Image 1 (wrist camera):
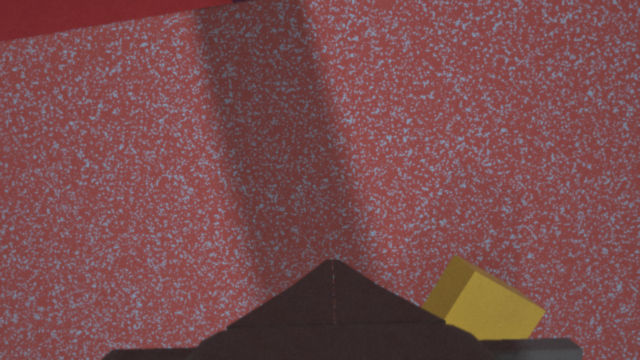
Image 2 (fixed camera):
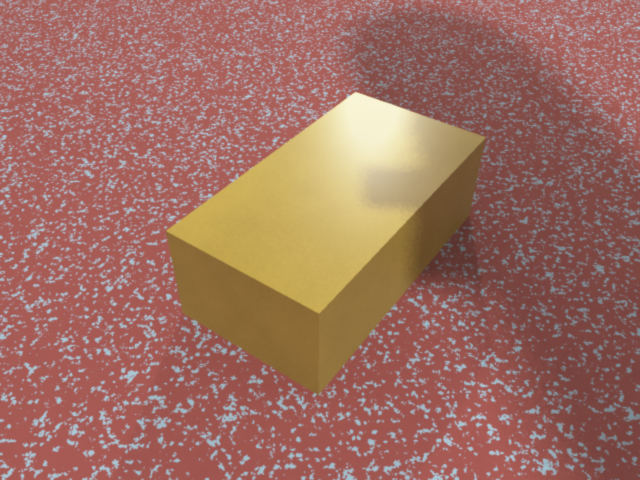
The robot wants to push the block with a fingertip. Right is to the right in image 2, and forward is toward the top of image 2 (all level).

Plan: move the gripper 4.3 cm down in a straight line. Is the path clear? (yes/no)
yes
